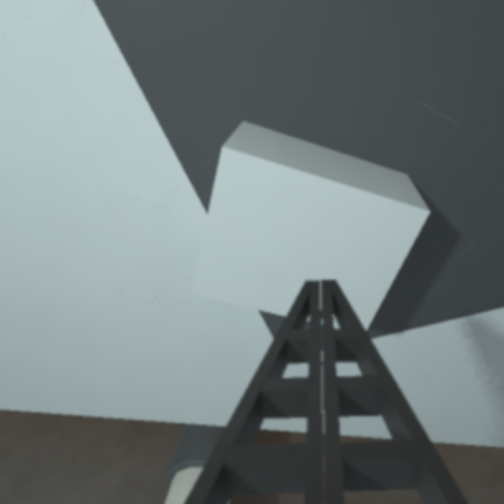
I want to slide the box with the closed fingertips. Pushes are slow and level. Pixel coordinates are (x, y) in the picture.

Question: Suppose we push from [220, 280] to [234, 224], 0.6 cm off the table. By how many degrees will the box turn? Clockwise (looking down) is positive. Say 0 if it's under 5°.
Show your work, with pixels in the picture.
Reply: In the picture, it goes mostly up.
The center of mass is at [305, 230]. Projected to the push's height, it's at [306, 214].
The push's line passes left of the center of mass.
Pushing up, left of the center of mass, turns it clockwise.
Answer: 17
